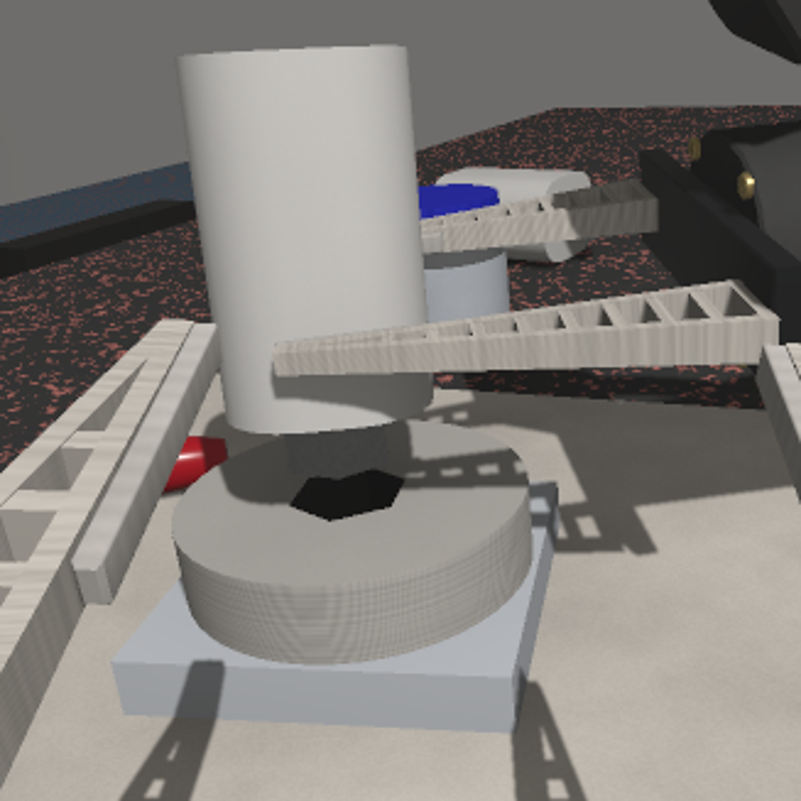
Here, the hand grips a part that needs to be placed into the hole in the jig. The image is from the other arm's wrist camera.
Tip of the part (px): (339, 459)
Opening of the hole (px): (348, 492)
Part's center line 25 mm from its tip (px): (327, 349)
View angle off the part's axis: 70°
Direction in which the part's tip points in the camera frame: [0.05, 0.95, 0.31]
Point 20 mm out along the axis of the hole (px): (336, 409)
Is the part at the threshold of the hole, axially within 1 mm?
No
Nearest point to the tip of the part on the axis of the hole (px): (344, 462)
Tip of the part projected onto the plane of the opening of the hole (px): (343, 489)
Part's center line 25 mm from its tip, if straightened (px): (324, 352)
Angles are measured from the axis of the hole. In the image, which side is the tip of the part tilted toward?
Left
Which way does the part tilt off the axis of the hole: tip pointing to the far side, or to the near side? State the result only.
Near side
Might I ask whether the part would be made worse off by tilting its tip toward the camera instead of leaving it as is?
Yes
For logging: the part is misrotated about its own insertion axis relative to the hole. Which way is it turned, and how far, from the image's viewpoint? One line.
counterclockwise 17 degrees
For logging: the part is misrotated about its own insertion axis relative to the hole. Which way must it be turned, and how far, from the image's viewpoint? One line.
clockwise 17 degrees
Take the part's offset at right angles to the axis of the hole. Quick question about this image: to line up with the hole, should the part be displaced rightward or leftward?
It should be displaced rightward.
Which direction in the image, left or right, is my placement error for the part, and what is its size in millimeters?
Left, 0.9 mm
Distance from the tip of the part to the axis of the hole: 2.0 mm
